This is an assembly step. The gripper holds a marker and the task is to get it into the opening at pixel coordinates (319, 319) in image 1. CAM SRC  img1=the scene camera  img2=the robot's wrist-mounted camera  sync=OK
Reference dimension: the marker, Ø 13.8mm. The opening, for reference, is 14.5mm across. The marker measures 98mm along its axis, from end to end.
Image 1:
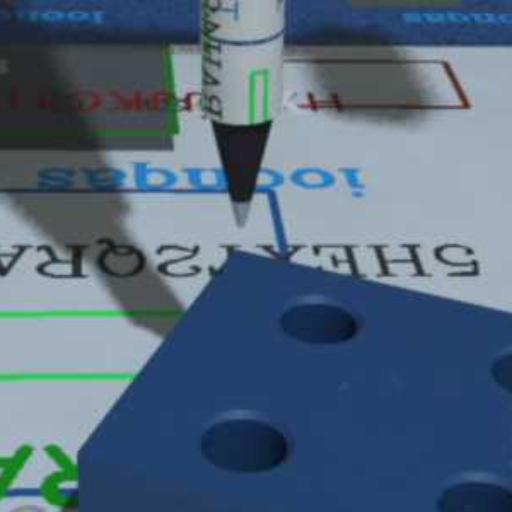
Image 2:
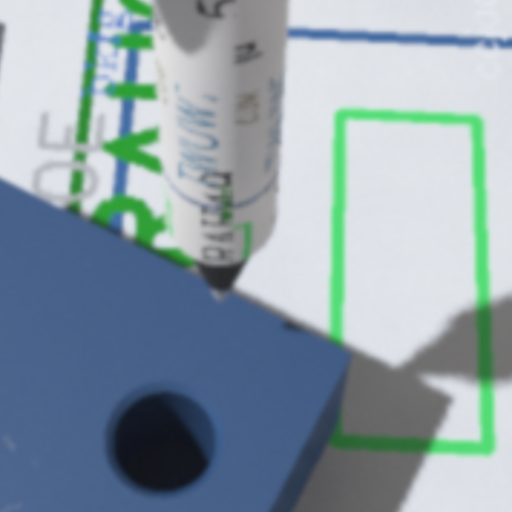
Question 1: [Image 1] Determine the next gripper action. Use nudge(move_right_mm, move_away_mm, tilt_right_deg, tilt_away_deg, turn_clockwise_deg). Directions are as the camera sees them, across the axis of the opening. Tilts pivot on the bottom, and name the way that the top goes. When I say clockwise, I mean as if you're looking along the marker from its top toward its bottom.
nudge(15.8, -4.8, 3, 1, 0)
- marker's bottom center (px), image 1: [240, 225]
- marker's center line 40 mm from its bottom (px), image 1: [242, 13]
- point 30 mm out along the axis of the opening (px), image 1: [334, 174]
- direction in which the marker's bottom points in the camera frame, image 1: [0.02, 0.79, 0.61]
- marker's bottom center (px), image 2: [221, 296]
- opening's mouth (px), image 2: [164, 438]
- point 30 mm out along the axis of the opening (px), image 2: [157, 361]
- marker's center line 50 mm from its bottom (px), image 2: [220, 98]
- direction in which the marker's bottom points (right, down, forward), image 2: [-0.02, 0.56, 0.83]
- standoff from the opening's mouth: 15.9 mm
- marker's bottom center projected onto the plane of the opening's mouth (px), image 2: [220, 340]
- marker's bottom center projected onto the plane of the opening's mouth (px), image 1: [236, 299]
